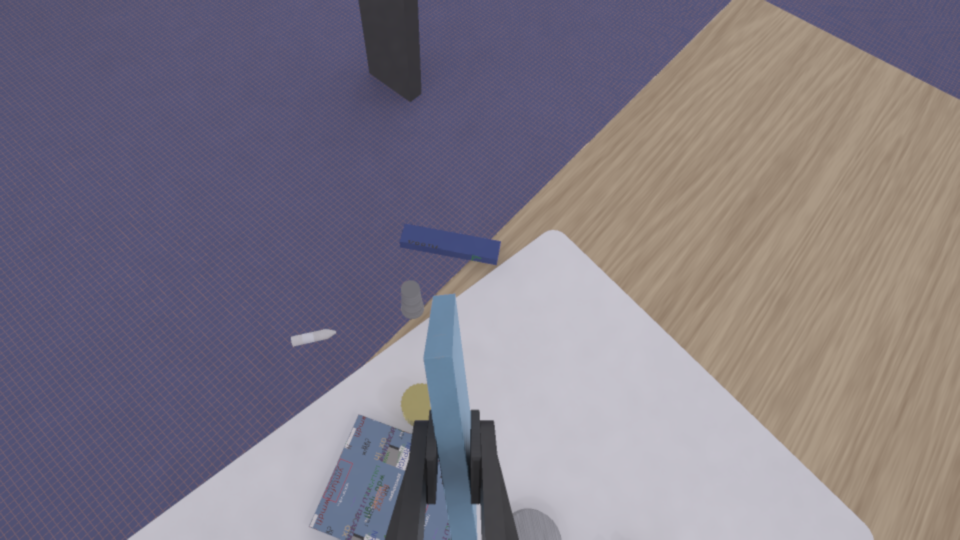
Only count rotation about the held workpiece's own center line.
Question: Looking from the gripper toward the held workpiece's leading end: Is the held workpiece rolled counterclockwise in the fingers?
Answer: Yes
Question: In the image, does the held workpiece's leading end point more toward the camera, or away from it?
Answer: Away
